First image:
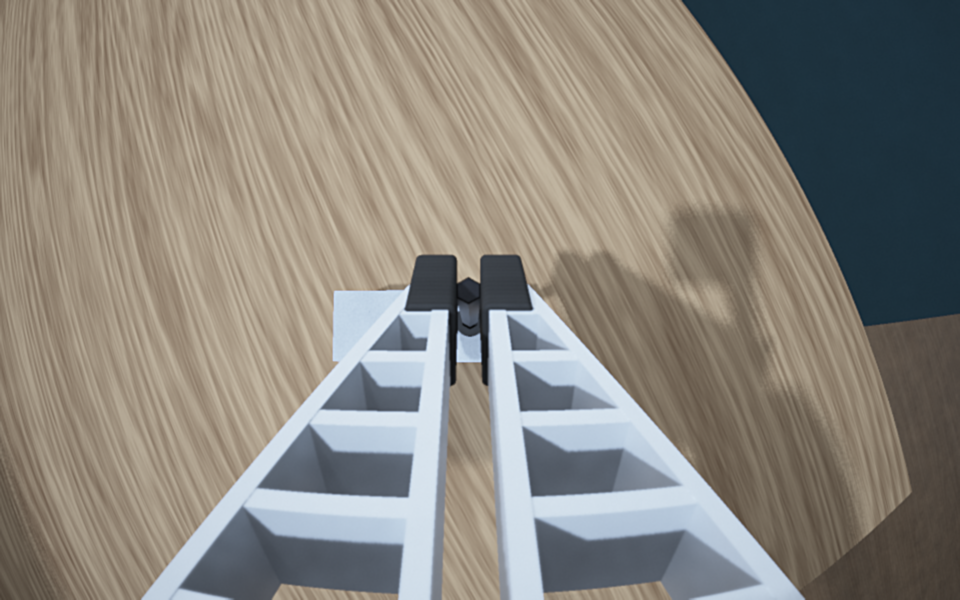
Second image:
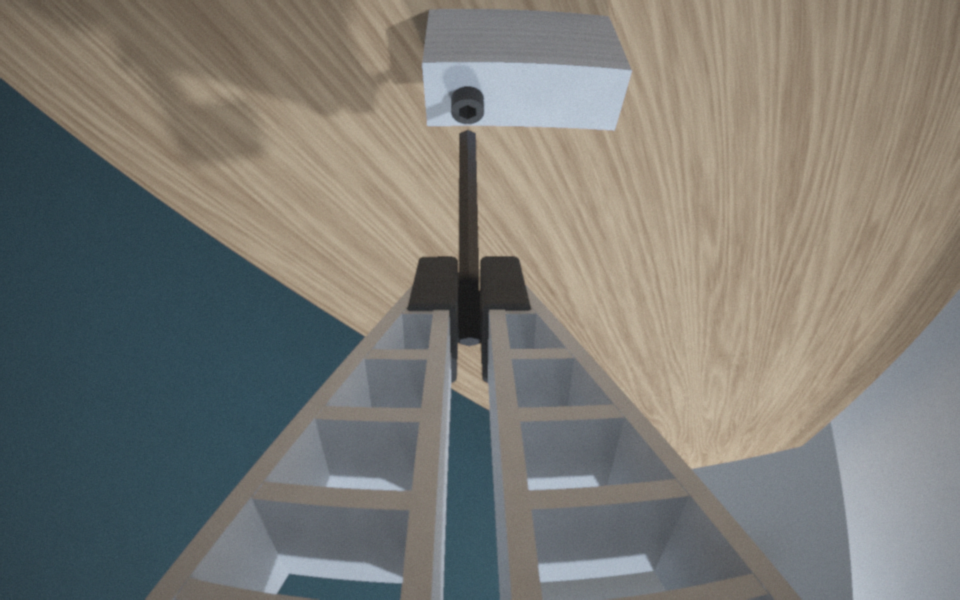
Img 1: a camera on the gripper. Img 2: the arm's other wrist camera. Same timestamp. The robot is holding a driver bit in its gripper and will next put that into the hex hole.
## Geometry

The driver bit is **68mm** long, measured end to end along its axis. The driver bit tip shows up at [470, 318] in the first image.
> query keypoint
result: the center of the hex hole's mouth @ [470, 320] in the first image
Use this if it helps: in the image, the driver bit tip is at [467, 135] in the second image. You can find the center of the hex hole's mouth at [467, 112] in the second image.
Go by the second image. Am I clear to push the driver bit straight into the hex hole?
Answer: Yes. It's lined up and straight, so push it straight in.
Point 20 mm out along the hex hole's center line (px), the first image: [470, 315]
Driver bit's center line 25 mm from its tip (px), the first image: [469, 310]
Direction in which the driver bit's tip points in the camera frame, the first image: [-0.01, 0.12, 0.99]
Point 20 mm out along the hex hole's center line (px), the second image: [467, 154]
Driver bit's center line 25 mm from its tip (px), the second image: [468, 196]
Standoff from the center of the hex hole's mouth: 11.5 mm
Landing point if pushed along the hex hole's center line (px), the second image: [467, 112]
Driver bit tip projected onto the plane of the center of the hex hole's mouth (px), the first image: [470, 320]
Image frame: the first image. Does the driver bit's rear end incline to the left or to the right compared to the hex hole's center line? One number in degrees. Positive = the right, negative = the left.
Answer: 0
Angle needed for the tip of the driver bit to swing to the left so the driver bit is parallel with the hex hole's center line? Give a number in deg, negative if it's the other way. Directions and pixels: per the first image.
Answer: 0
